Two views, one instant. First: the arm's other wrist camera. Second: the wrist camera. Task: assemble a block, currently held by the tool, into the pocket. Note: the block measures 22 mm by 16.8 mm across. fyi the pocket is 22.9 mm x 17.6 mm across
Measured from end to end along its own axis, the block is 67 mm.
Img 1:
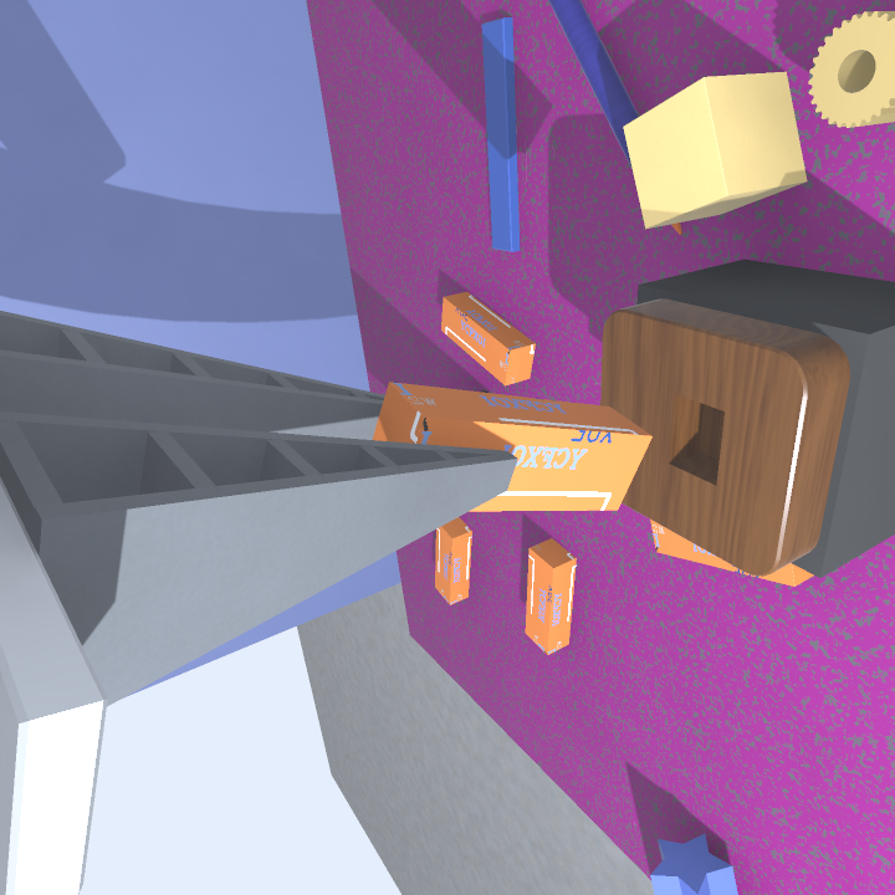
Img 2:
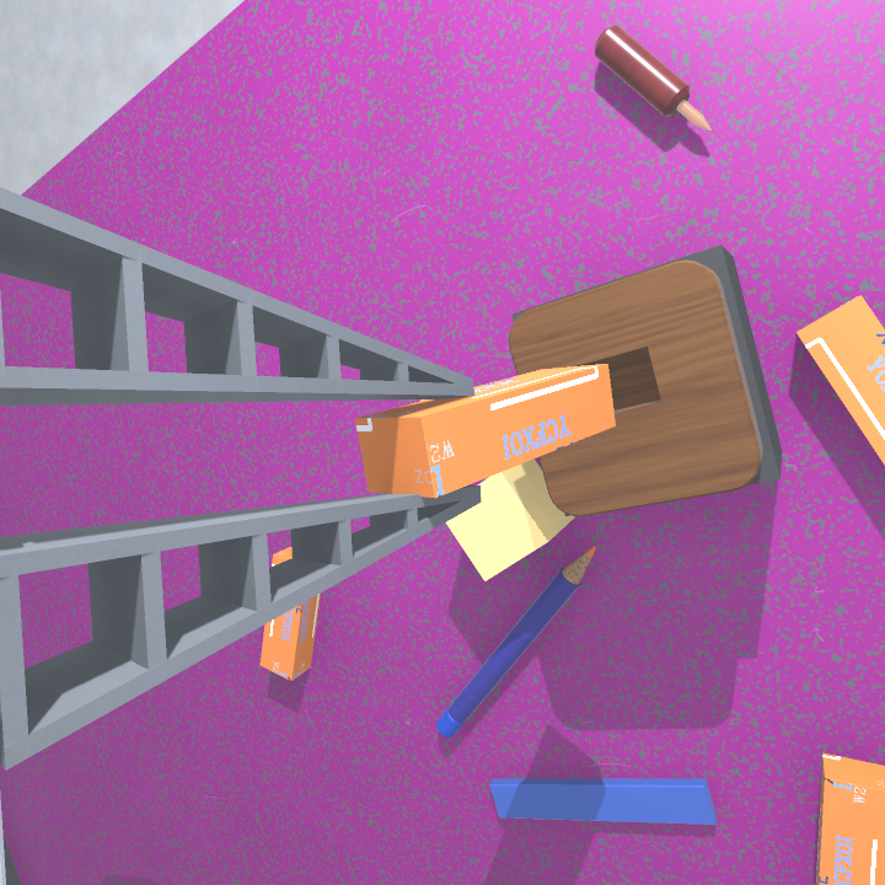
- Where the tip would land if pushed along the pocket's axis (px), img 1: [696, 425]
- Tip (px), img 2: [577, 396]
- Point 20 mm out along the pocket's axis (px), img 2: [602, 389]
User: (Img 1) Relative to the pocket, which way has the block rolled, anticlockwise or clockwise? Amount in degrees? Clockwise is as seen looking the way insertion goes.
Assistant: 9 degrees clockwise
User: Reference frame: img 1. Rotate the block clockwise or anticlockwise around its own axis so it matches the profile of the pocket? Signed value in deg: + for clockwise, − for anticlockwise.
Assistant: -9
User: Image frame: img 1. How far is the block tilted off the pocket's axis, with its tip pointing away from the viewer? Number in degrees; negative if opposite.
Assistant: 12
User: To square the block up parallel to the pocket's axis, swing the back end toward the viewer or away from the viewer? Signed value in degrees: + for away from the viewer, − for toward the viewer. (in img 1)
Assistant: 12
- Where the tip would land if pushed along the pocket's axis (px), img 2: [604, 386]
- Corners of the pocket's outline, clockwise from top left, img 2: [576, 365], [647, 346], [661, 401], [590, 418]
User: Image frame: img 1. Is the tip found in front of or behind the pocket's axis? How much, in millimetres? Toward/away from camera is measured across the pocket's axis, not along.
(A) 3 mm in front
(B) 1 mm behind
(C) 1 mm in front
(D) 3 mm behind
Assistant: A
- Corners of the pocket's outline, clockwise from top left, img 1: [674, 393], [724, 411], [716, 485], [668, 463]
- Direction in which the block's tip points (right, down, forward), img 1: [0.83, 0.05, 0.56]
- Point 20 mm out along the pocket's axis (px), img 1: [644, 459]
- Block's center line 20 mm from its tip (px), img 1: [557, 454]
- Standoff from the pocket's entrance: 32 mm
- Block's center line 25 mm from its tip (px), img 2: [520, 415]
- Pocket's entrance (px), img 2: [617, 383]
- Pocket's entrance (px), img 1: [695, 439]
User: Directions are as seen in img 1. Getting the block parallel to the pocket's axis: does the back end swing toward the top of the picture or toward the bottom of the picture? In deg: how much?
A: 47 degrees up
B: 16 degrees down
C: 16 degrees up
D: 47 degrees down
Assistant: B
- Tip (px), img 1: [613, 457]
